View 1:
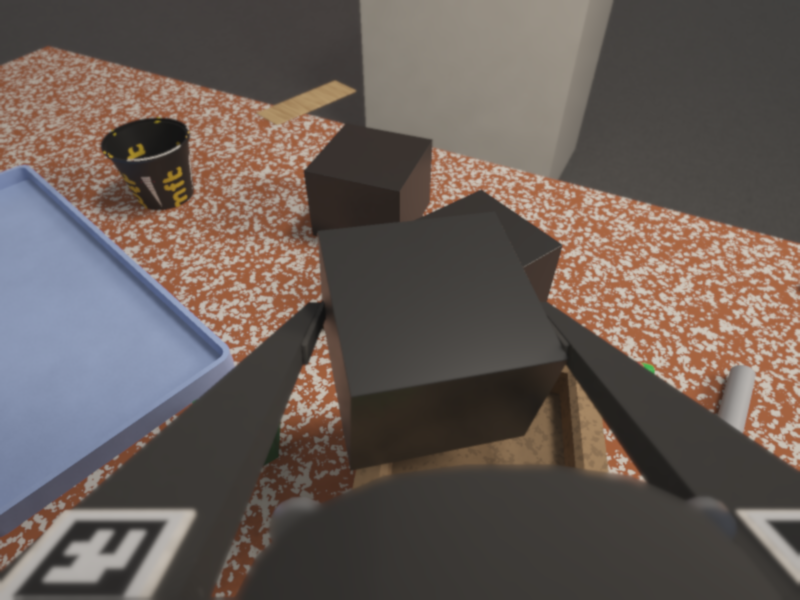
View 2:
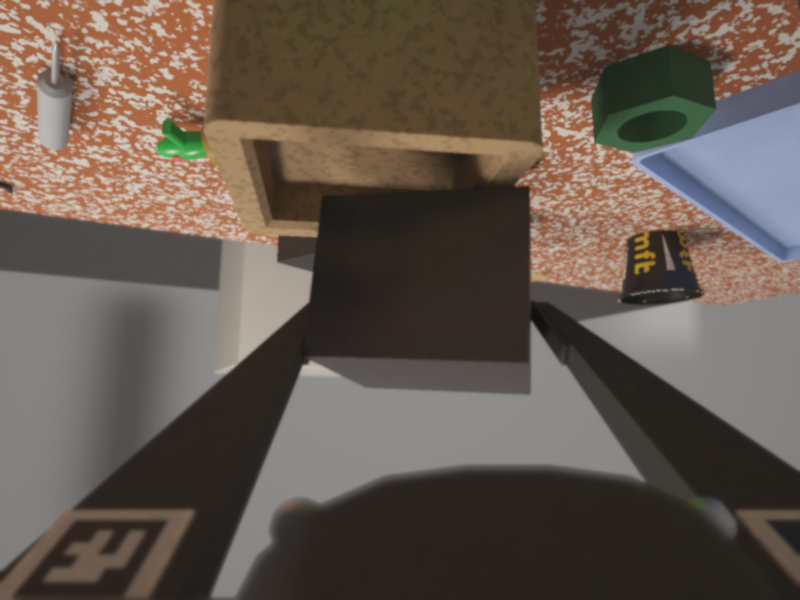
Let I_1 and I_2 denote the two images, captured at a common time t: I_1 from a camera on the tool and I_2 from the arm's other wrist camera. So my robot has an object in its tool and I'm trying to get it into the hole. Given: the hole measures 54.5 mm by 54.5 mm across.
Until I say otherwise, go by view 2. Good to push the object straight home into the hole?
No. Swing the object's rear end 4 deg to the right and 5 deg away from the viewer, pivoting on its leading end. Roll it 22 deg clockwise, as seen from its rear end. Shift the object 19.9 mm to the left and 17.4 mm toward the viewer. Then push it straight in.
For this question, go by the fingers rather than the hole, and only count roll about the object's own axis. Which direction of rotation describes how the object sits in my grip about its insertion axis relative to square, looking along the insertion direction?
Counterclockwise
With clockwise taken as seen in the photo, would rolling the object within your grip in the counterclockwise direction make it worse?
Yes
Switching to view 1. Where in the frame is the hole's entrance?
(484, 429)
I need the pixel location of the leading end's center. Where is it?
(417, 375)
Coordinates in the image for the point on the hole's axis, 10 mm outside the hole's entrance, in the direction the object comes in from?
(488, 412)
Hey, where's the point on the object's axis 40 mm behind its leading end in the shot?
(432, 297)
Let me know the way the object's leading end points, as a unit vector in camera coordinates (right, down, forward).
[-0.07, 0.63, 0.78]
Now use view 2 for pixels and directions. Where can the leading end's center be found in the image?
(438, 233)
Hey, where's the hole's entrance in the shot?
(367, 198)
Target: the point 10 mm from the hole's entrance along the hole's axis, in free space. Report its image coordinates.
(367, 233)
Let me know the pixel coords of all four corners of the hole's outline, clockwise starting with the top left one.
(250, 143), (498, 159), (444, 234), (272, 226)
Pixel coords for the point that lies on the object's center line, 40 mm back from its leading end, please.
(430, 367)
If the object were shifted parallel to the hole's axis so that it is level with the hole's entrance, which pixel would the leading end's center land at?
(438, 219)
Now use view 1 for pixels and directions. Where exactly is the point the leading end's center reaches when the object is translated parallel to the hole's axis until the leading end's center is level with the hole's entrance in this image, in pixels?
(417, 383)
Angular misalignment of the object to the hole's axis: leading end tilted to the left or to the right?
Left
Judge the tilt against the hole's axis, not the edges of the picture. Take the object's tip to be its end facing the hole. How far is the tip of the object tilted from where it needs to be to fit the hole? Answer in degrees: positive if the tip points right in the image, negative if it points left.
-5°
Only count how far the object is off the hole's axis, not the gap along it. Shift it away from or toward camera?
Toward
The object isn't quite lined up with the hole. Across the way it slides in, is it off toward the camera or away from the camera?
away
